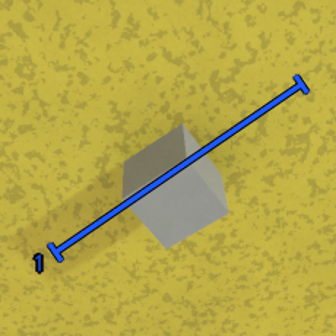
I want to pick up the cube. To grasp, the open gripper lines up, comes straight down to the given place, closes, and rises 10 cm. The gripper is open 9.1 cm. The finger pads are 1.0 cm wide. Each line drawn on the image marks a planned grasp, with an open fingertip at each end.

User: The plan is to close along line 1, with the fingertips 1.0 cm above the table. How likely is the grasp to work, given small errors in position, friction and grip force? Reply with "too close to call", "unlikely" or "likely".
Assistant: likely
